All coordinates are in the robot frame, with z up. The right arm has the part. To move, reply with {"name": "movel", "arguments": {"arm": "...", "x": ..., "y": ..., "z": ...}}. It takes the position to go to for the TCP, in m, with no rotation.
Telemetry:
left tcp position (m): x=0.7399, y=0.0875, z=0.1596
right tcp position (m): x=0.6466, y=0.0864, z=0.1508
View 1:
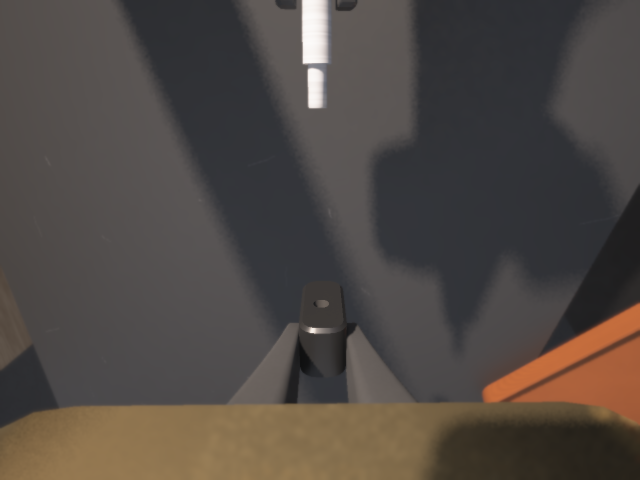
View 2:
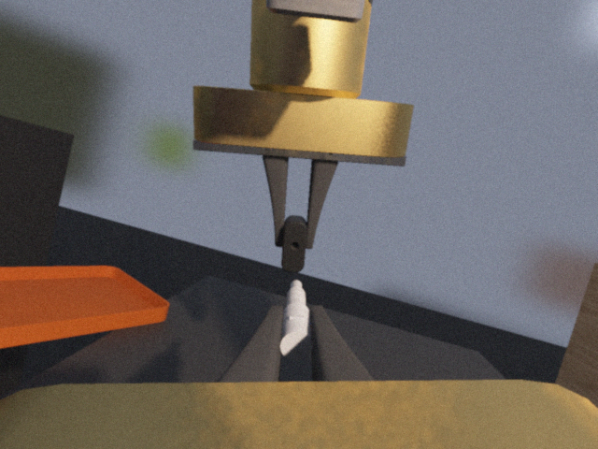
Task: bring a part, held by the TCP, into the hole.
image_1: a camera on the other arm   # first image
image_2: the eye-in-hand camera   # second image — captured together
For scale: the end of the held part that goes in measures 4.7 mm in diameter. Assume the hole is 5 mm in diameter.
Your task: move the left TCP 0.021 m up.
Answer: {"name": "movel", "arguments": {"arm": "left", "x": 0.7399, "y": 0.0875, "z": 0.1806}}
